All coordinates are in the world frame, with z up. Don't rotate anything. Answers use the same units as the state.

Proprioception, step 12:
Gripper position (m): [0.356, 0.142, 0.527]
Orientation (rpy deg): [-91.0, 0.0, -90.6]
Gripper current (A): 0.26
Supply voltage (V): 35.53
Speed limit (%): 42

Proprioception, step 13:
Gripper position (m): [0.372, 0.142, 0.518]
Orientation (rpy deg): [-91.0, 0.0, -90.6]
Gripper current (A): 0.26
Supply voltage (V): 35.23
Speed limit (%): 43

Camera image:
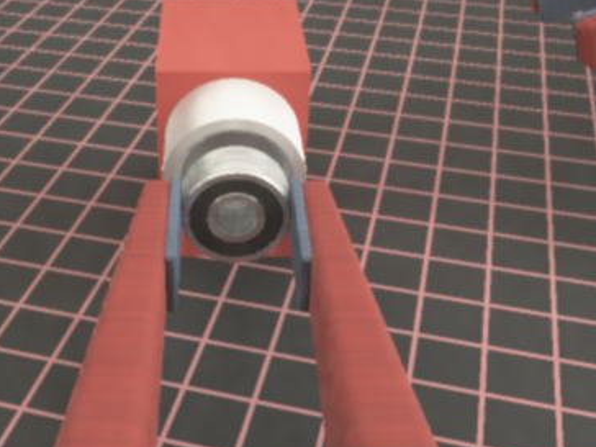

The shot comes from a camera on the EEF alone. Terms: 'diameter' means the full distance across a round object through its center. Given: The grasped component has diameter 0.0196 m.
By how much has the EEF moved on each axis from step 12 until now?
[0.016, 0.000, -0.009]
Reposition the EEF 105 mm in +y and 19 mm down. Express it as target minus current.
[0.000, 0.105, -0.019]
